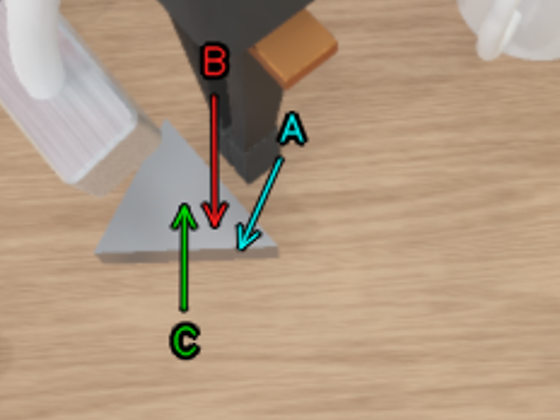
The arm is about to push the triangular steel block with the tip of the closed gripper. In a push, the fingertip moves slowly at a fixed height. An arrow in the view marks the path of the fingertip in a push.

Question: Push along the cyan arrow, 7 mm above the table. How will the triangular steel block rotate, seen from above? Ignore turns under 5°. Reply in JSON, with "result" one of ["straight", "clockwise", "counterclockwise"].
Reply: {"result": "clockwise"}
